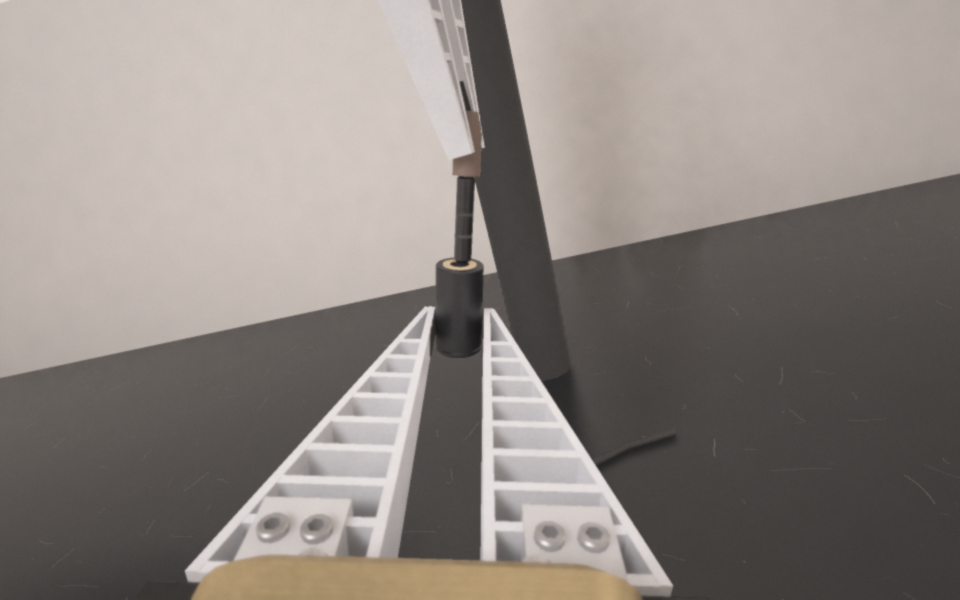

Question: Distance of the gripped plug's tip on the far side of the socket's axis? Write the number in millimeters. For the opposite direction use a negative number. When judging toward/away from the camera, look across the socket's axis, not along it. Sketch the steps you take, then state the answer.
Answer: Tip at [462, 261], socket at [459, 264]
Gap along the axis ≈ 0.4 mm
Pushed straight in, it lands at [462, 262]
Its miss has a component of 1.4 px away from the camera
Scale that way ≈ 0.89 px/mm
Offset = 1.4 / 0.89 = 1.6 mm
Answer: 1.6
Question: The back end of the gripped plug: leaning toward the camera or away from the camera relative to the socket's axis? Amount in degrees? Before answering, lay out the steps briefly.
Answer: If it were straight, the gripped plug would be seen about 72° from end-on
It's seen about 78° from end-on
Its back end leans 78 - 72 = 6° away from the camera, so its tip points toward the camera
Answer: 6° away
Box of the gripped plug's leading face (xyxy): [456, 260, 468, 263]
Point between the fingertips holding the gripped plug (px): [467, 153]
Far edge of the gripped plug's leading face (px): [462, 260]
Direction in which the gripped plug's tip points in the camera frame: [-0.05, 0.96, 0.29]
